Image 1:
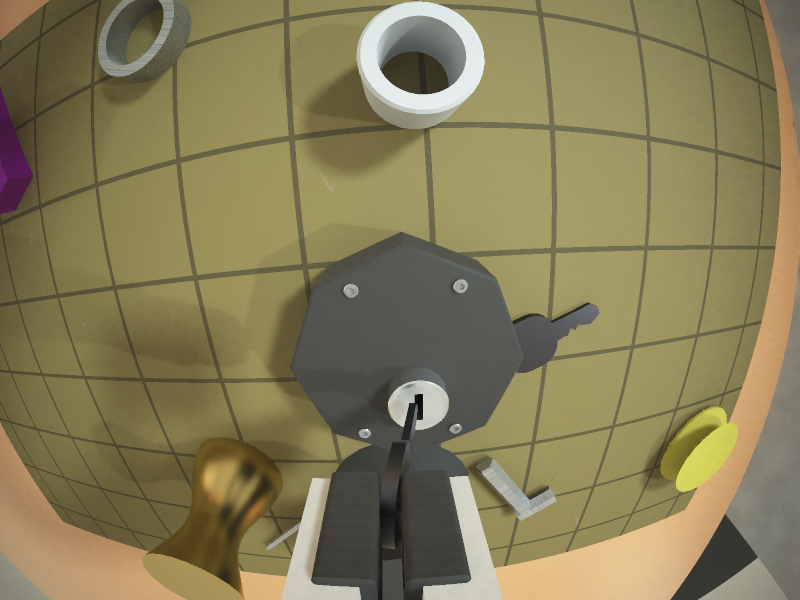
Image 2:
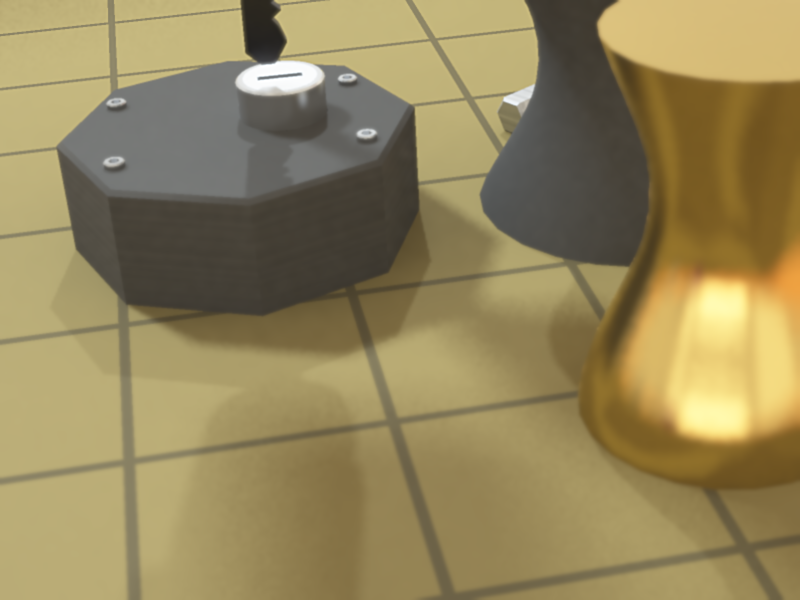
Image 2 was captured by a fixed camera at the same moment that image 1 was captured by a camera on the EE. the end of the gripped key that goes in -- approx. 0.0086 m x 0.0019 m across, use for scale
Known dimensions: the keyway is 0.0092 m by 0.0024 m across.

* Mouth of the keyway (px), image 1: (418, 407)
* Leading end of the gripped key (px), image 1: (413, 409)
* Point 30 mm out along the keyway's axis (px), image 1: (428, 484)
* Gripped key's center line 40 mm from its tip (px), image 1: (388, 528)
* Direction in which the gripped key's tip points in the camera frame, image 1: [0.15, -0.33, 0.93]
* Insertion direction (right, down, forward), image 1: [-0.03, -0.32, 0.95]
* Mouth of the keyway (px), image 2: (279, 76)
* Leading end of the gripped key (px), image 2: (268, 62)
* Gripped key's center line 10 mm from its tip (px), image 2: (264, 17)
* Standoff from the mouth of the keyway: 3.8 mm
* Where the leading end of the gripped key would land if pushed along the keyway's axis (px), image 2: (270, 80)
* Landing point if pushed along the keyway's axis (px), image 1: (413, 401)
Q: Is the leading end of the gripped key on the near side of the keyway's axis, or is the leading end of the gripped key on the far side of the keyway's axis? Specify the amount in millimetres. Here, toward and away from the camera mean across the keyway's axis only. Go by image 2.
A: Near side, 1.7 mm
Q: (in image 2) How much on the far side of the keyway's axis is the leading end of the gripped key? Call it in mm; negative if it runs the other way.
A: -1.7
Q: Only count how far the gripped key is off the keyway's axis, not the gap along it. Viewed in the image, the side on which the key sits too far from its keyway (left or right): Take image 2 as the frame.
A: Left
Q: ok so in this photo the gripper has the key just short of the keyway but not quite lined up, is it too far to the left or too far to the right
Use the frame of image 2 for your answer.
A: too far to the left
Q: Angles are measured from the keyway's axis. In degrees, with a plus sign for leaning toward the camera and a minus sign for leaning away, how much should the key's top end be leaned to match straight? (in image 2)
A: -10°
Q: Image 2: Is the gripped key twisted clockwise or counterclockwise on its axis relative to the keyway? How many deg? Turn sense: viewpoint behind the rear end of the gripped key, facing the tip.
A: Clockwise, 2°
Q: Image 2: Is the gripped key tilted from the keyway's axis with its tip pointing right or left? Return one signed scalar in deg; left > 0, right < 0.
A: +1
